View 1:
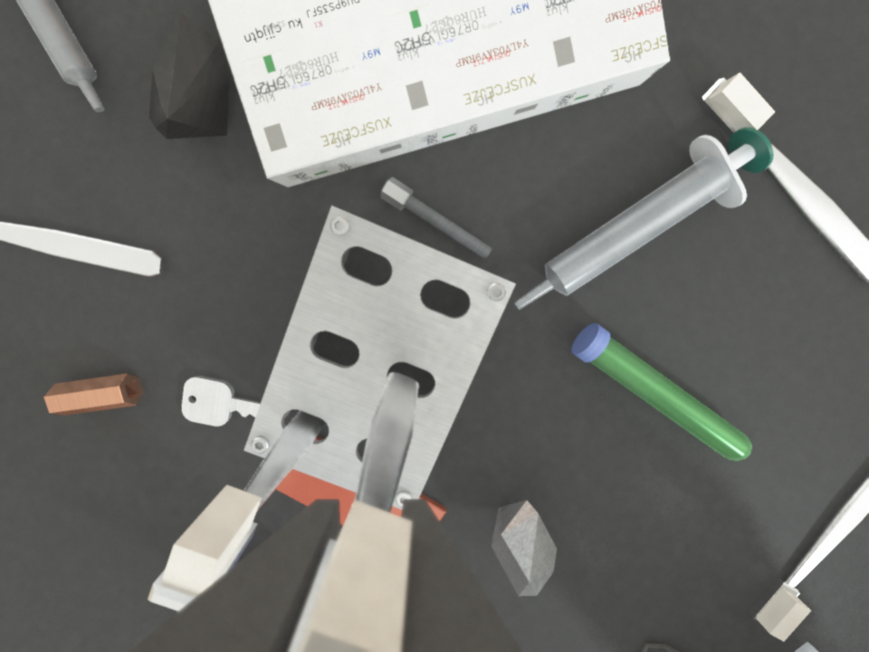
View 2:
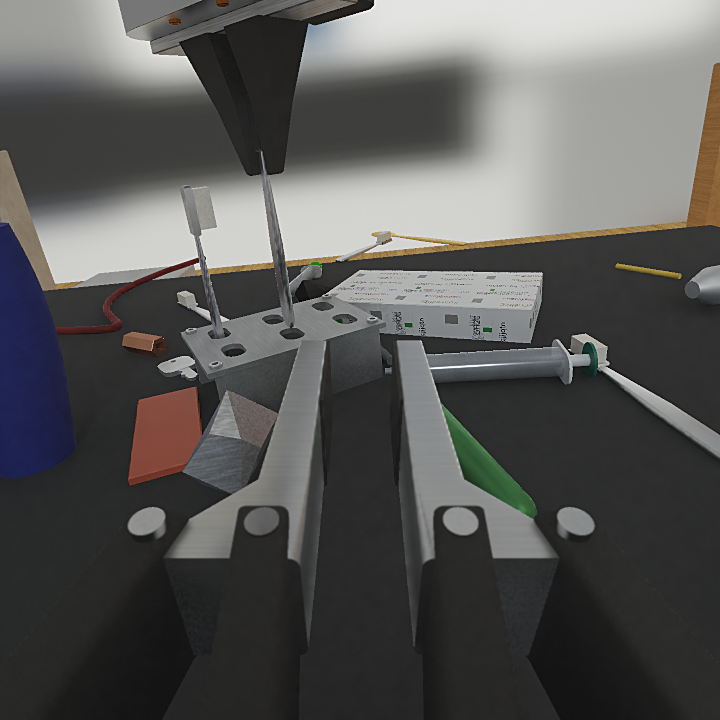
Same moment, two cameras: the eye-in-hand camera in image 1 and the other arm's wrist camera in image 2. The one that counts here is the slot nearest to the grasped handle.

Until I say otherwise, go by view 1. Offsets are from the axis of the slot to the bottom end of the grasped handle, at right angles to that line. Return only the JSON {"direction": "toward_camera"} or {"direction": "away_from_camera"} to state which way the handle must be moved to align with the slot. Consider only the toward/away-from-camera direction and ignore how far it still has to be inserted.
{"direction": "away_from_camera"}
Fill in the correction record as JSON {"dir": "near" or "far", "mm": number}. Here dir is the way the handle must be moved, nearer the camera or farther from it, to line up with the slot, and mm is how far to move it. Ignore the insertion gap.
{"dir": "far", "mm": 1.2}
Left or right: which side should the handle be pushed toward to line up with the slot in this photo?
right
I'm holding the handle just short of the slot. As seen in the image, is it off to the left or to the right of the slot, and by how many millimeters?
To the left, 2.7 mm
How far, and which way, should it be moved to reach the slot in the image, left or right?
2.7 mm right
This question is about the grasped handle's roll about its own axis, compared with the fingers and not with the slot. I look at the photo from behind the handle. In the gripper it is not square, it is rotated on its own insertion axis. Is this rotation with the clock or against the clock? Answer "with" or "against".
with
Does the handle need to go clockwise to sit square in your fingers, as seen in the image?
No
